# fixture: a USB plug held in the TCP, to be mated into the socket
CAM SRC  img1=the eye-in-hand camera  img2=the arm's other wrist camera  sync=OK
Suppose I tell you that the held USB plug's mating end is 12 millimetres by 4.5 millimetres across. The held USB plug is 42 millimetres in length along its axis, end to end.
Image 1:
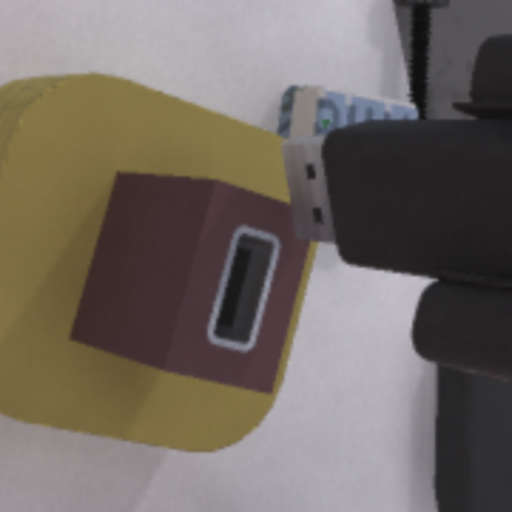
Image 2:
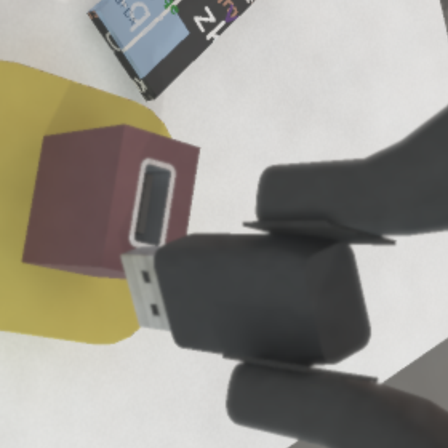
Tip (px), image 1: (302, 186)
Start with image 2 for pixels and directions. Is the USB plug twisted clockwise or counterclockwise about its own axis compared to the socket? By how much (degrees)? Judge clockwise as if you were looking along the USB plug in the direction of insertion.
Counterclockwise, 29 degrees
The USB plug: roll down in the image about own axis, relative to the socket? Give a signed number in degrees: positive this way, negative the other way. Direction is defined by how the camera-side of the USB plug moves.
29
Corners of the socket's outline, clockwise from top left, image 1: (240, 231), (275, 242), (248, 345), (212, 336)
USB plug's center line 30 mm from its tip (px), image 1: (467, 200)
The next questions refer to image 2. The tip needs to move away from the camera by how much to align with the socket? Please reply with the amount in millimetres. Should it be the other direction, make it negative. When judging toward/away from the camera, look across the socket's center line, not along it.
4.3
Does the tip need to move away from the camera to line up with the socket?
Yes
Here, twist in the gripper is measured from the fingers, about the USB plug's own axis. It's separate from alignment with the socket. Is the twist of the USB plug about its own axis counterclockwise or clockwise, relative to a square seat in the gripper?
Counterclockwise
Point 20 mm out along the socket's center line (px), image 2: (232, 202)
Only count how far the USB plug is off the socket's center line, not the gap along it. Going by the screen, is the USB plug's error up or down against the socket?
The error is down on the screen.
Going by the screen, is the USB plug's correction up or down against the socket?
The correction is up on the screen.
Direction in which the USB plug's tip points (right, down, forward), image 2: [-0.60, 0.00, 0.80]
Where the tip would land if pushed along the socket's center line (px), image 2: (128, 285)
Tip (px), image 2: (140, 286)
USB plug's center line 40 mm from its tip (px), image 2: (324, 301)
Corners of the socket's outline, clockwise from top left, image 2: (145, 162), (171, 170), (159, 247), (133, 241)
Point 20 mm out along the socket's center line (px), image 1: (341, 308)
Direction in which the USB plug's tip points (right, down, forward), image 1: [-0.60, 0.00, 0.80]
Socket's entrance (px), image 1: (244, 288)
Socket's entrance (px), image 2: (152, 205)
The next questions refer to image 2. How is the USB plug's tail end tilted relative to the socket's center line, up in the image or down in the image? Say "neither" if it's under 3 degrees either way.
neither
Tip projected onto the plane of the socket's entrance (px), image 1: (286, 185)
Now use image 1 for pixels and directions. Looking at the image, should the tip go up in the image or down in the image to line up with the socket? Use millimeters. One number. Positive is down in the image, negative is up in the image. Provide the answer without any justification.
13.1
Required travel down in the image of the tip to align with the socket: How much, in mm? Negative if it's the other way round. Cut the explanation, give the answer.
13.1
